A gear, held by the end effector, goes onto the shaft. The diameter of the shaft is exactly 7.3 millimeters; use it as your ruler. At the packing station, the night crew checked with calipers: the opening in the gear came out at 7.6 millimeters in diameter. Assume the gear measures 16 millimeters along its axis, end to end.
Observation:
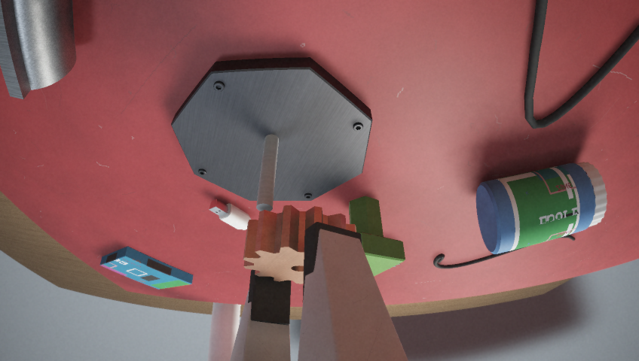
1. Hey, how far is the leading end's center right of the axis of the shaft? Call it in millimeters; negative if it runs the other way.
16.6
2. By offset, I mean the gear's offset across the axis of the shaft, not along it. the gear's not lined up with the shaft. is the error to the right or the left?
to the right
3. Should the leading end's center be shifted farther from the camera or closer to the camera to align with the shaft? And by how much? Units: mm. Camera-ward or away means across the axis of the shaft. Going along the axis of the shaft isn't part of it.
closer, 0.1 mm
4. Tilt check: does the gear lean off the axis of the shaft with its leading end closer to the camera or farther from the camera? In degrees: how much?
closer, 1°
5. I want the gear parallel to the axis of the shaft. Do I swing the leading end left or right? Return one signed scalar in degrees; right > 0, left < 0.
-1
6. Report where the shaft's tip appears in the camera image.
(264, 207)
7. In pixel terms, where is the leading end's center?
(301, 232)
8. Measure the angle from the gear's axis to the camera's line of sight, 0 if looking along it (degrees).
65°
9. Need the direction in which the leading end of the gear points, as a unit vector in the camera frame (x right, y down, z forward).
[0.00, -0.82, 0.57]
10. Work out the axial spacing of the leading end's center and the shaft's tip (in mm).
10.8 mm
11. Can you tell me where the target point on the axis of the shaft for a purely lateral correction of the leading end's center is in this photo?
(262, 229)
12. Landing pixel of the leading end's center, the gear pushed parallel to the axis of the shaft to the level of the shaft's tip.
(301, 210)
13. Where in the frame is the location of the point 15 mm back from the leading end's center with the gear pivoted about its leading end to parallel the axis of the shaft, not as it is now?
(301, 265)
